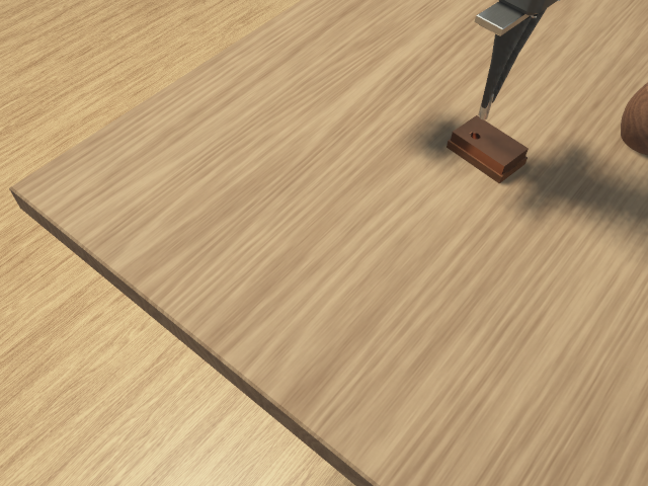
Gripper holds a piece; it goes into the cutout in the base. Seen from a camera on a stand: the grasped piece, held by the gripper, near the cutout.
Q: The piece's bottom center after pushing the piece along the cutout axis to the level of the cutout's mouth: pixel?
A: (478, 134)
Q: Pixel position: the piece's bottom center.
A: (483, 117)
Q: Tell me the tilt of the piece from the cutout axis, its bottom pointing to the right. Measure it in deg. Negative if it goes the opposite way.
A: 0
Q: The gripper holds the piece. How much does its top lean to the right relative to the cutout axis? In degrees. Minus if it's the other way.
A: 0
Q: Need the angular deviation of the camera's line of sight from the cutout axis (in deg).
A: 49°
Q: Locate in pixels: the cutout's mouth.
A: (475, 135)
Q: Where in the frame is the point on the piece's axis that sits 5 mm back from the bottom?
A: (484, 112)
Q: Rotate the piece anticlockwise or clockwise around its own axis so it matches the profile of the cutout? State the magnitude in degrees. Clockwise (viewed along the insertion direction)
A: Can't tell exactly from this view: probably between 28° clockwise and 9° anticlockwise. A closer look or another angle would help.
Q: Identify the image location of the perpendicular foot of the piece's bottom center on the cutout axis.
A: (480, 118)
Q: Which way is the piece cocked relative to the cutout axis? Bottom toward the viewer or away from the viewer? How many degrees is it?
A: Hard to tell from this view: somewhere between 14° toward and 18° away. I'd look again from closer, or from another side.
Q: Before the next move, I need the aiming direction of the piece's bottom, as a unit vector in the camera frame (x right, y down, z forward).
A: [0.00, 0.61, 0.79]
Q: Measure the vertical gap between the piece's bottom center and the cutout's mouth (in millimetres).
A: 19.7 mm
